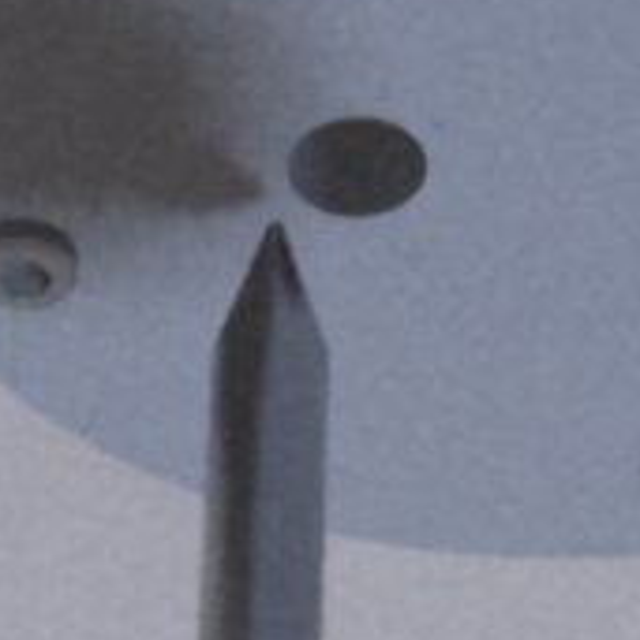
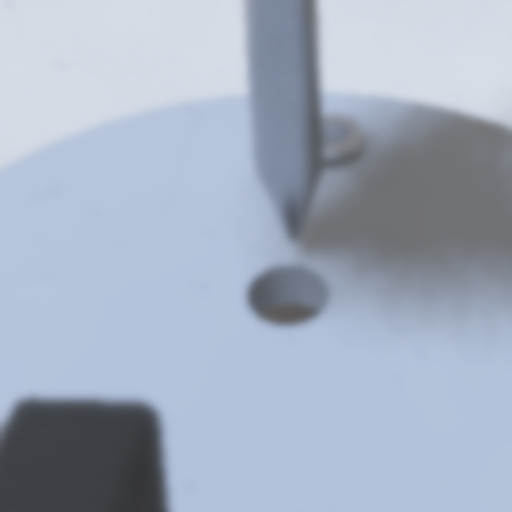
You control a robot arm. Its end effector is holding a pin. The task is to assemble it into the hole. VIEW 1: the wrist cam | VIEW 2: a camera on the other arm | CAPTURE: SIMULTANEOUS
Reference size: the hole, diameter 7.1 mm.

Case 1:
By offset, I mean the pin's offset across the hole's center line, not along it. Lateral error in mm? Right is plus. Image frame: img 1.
-4.1 mm
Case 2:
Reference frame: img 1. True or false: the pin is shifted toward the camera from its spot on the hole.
False
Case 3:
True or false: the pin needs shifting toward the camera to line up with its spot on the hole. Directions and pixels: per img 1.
True
